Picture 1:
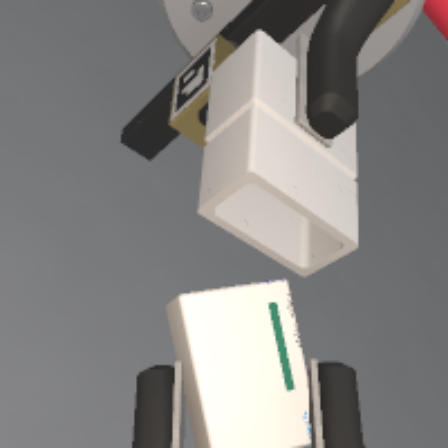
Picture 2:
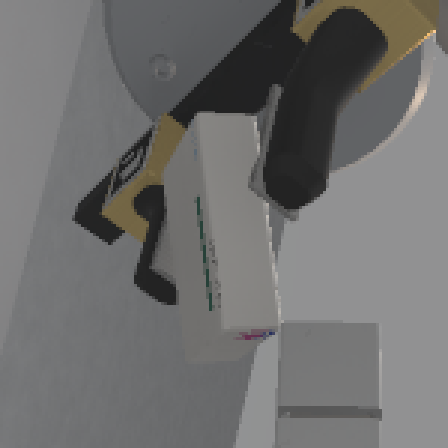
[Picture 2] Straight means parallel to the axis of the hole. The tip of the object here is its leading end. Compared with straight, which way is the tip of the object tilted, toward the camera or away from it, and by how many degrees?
Away from the camera, 28°
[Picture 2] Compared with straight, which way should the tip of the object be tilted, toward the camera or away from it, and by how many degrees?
Toward the camera, 28°
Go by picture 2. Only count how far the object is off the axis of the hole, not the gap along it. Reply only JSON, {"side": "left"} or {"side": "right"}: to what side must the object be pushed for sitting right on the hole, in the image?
{"side": "right"}
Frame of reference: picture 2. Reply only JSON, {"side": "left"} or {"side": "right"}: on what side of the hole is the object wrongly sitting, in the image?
{"side": "left"}
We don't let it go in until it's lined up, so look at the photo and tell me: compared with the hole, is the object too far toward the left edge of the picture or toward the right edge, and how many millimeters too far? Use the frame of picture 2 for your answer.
Toward the left edge, 16.1 mm
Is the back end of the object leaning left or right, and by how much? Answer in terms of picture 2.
Left, 10°
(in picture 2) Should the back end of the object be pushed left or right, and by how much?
Right, 10°
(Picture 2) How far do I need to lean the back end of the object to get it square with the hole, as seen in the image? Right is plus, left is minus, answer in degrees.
10°
